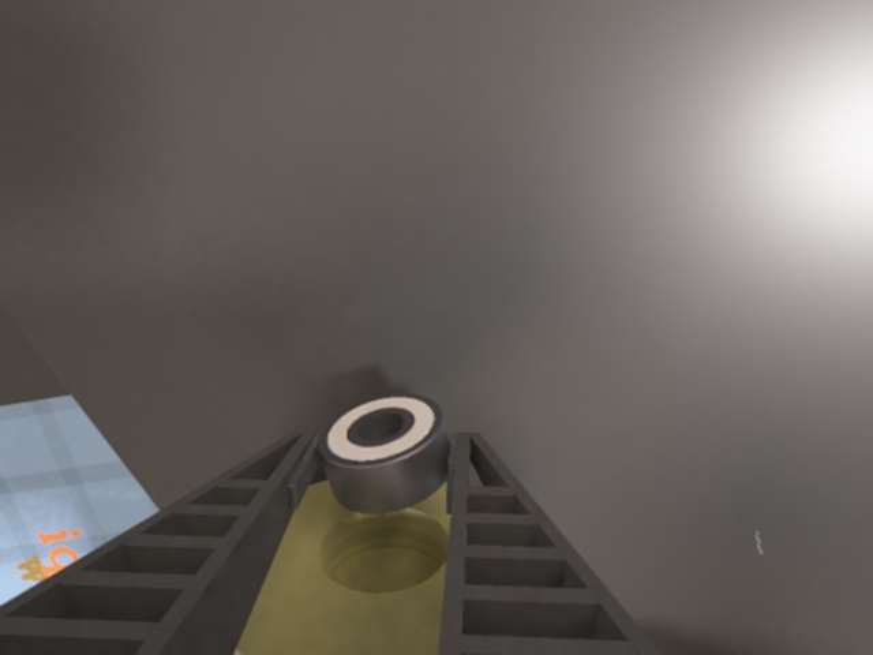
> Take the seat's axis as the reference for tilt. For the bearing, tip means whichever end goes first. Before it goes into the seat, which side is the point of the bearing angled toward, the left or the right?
It's angled toward the right.
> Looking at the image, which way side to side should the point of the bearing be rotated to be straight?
Left
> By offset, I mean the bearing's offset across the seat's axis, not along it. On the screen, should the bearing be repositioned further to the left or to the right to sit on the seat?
It should be repositioned further to the left.
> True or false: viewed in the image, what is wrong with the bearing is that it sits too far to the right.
True
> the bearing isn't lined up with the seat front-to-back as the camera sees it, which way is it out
back, away from the camera
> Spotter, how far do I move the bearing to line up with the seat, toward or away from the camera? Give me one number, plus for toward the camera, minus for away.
+5 mm
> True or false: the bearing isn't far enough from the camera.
False
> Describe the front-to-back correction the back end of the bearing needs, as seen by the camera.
Leaning away from the camera
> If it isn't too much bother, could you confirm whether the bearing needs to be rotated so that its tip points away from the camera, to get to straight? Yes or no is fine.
No
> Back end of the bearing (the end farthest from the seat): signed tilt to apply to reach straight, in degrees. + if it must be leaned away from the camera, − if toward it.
5°
